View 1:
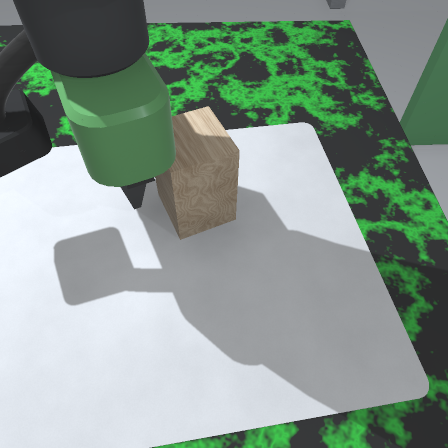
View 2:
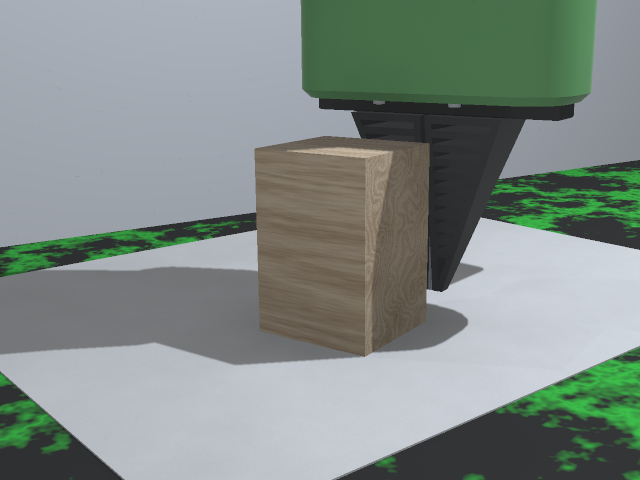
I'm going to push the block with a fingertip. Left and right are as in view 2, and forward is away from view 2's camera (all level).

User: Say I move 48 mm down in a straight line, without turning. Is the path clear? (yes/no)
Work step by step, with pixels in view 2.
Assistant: Path of the gripper's tip: [433, 288] to [431, 390]
Height above the table: 8 mm to -41 mm
After 9 mm, a finger hits the table at [430, 308].
Answer: no
